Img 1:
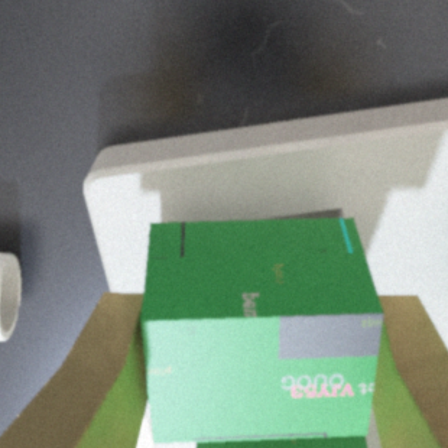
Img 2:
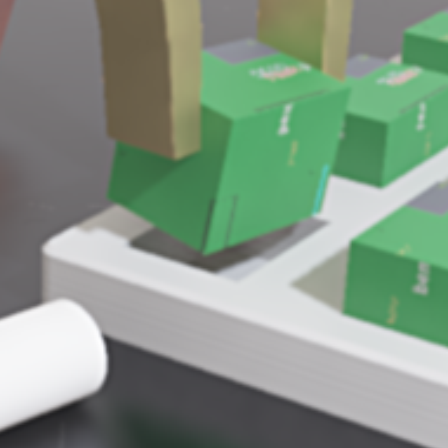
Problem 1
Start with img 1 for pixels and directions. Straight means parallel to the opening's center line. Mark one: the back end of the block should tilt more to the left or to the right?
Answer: left
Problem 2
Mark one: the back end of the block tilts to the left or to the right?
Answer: right
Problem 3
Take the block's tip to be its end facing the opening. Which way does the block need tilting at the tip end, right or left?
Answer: Right
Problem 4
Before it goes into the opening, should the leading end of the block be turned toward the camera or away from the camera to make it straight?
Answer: away
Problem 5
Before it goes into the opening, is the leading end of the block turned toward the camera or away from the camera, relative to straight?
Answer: toward
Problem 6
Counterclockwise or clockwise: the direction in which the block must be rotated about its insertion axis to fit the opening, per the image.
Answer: counterclockwise
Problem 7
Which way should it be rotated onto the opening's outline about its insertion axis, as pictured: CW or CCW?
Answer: CCW
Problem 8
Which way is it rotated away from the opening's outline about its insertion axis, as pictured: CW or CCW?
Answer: CW
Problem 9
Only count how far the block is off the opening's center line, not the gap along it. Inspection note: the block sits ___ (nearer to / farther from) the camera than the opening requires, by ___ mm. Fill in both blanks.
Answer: Nearer to, 3.9 mm
